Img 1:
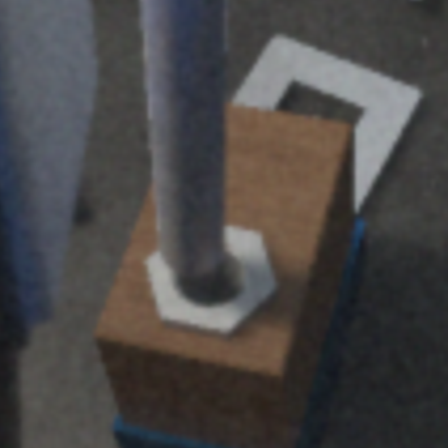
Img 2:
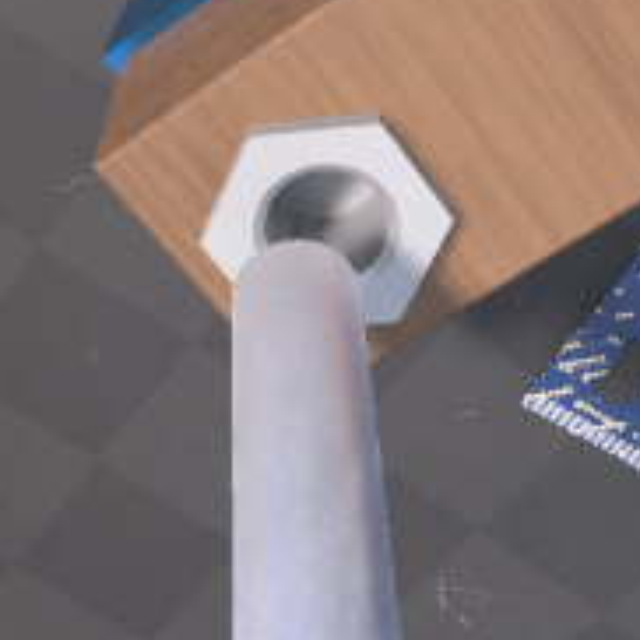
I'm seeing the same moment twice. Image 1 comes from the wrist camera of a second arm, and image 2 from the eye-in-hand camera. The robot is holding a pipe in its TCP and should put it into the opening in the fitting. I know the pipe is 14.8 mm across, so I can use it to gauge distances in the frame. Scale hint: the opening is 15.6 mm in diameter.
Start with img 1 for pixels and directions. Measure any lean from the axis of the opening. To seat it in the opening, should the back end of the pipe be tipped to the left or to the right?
left

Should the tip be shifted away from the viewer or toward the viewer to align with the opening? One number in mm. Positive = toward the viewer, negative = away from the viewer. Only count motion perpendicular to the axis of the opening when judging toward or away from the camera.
-2.7

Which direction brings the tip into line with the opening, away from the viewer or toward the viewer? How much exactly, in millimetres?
2.7 mm away

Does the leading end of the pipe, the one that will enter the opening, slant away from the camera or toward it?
away

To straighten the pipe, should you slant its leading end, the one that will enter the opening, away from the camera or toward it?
toward

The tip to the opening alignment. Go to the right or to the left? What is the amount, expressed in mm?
2.9 mm right

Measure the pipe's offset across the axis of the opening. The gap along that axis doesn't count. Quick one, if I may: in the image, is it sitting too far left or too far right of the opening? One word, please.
left

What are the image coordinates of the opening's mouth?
(210, 274)

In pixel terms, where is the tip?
(192, 246)

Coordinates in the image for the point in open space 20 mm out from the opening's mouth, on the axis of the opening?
(202, 224)

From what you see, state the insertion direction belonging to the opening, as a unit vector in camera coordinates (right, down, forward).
[0.03, 0.71, 0.70]

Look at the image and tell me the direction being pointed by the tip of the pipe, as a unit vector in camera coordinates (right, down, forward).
[-0.06, 0.66, 0.75]

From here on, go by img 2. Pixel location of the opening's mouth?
(326, 231)

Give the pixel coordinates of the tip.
(296, 294)

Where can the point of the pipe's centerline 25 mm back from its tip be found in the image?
(303, 418)

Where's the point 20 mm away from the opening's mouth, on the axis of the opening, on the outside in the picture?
(330, 299)

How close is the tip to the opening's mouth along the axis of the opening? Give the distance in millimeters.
16.5 mm

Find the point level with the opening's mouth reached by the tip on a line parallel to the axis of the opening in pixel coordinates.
(295, 238)

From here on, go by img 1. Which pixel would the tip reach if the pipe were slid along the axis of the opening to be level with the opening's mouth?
(199, 286)
